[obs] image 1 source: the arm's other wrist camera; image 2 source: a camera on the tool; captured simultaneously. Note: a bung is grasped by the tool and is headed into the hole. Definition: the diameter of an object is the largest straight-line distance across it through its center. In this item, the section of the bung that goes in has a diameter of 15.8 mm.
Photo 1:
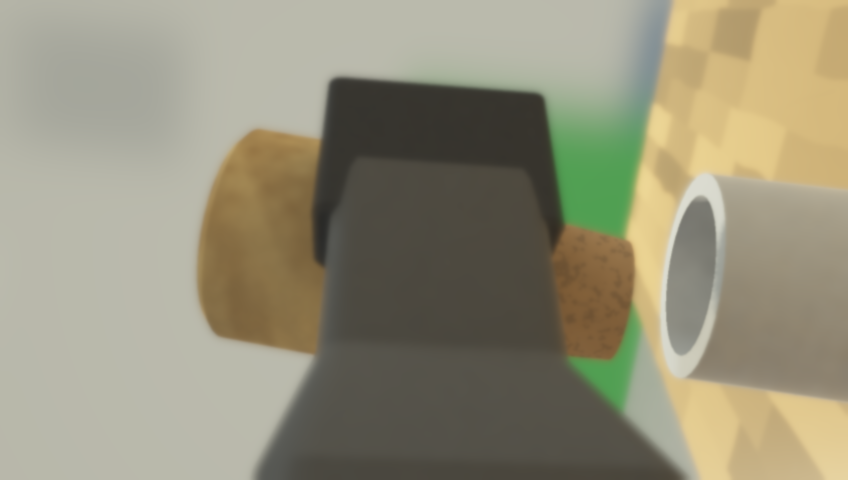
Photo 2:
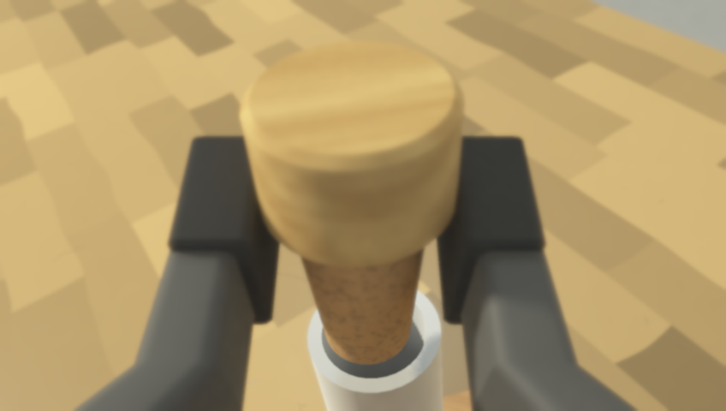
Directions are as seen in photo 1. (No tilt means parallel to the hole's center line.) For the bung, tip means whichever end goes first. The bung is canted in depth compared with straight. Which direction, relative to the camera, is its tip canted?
Away from the camera
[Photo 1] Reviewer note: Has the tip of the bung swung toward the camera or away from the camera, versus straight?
The tip has swung 3° away from the camera.
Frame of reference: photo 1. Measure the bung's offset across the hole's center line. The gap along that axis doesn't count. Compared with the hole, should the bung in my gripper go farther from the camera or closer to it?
It should go farther from the camera.
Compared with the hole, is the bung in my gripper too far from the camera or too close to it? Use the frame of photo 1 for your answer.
It's too close to the camera.
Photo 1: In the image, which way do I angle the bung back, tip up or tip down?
Tip up
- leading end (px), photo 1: (617, 299)
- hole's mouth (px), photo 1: (688, 275)
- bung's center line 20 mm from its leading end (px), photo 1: (423, 265)
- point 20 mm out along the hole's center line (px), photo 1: (496, 249)
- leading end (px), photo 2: (367, 326)
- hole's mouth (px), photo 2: (373, 330)
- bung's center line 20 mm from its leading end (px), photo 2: (361, 230)
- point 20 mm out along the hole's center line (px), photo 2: (359, 246)
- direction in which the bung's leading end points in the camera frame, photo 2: [0.05, 0.73, 0.69]
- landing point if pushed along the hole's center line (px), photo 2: (372, 353)
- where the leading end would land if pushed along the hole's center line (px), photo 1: (690, 310)
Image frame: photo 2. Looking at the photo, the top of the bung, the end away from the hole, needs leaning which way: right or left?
left
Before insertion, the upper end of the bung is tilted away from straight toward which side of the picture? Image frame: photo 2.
Right
